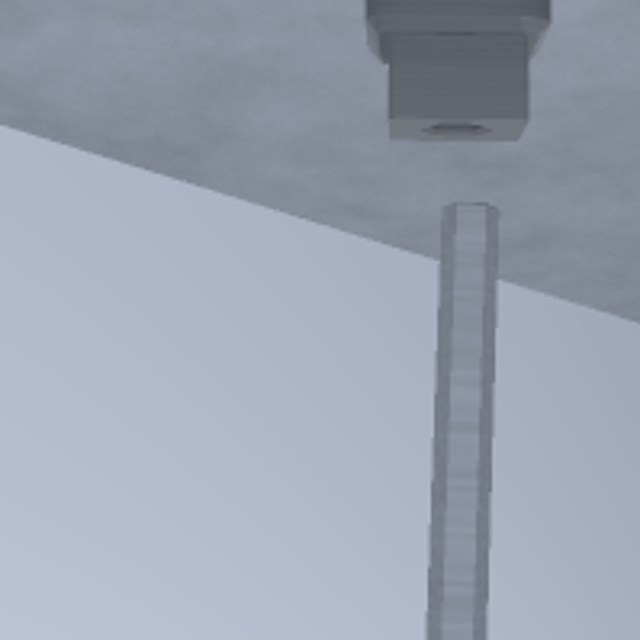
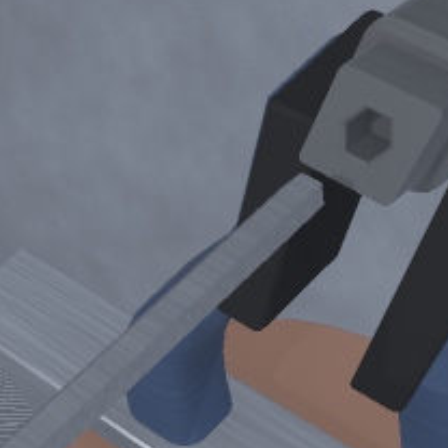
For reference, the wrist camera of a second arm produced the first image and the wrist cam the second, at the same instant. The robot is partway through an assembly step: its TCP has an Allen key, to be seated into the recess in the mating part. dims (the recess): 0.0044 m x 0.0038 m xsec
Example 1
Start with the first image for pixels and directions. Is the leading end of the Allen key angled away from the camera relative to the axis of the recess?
yes

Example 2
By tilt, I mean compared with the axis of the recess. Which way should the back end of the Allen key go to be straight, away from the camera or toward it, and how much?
Away from the camera, 5.0 degrees.

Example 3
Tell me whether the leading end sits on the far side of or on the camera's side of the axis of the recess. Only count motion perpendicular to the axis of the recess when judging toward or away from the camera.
camera's side

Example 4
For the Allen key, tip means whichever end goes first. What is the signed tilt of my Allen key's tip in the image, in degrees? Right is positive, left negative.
2.1°

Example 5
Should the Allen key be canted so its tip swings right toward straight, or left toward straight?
Left

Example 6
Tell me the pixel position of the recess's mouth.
(456, 130)

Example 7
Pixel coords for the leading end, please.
(470, 206)

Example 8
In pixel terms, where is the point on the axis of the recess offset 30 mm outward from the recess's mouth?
(457, 578)

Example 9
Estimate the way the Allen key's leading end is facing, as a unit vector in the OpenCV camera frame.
[0.03, -0.98, 0.18]

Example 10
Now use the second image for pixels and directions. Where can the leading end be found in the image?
(305, 193)

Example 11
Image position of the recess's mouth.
(366, 137)

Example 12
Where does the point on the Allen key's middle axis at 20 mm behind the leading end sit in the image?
(164, 324)

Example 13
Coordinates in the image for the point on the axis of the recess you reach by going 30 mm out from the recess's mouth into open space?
(146, 302)

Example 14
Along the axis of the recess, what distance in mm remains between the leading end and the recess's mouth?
5.6 mm

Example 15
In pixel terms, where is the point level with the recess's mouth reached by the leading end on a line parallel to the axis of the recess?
(340, 166)

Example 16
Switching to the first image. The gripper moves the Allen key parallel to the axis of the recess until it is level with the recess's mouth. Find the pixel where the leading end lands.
(470, 122)
